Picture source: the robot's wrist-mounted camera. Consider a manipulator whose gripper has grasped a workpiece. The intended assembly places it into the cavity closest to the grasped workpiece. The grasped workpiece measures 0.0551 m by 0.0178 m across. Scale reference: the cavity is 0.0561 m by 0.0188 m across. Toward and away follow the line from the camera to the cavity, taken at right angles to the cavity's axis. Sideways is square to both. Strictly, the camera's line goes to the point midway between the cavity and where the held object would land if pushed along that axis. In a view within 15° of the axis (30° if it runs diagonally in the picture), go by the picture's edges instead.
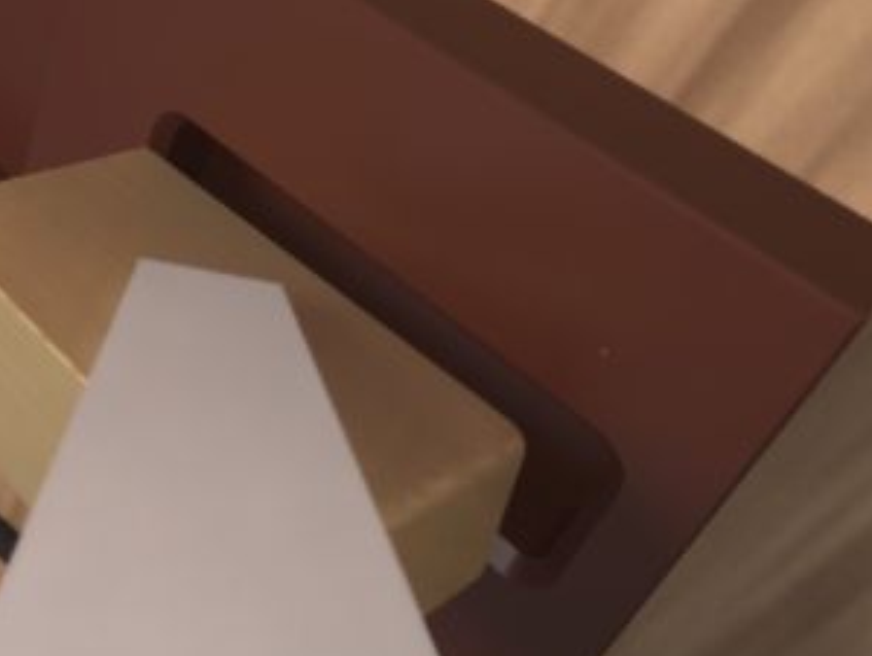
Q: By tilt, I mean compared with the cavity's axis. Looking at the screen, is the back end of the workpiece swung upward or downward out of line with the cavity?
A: upward
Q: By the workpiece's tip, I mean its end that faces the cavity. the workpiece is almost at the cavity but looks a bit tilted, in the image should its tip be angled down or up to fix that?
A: its tip should be angled up.
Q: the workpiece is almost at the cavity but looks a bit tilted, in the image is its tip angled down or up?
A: its tip is angled down.
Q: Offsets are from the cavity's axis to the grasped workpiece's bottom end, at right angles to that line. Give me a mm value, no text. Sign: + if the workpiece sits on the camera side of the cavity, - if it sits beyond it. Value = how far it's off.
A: -1.0
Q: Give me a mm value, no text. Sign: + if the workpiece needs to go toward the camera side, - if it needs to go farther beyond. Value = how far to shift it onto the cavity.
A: 1.0
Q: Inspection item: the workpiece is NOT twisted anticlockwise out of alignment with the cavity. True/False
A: False
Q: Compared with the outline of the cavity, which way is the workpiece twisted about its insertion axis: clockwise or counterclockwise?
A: It's twisted counterclockwise.
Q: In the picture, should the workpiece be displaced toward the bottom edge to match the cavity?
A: Yes
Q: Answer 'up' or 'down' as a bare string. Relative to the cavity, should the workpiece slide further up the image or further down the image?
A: down
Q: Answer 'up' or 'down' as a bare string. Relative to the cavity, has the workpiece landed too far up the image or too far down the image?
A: up
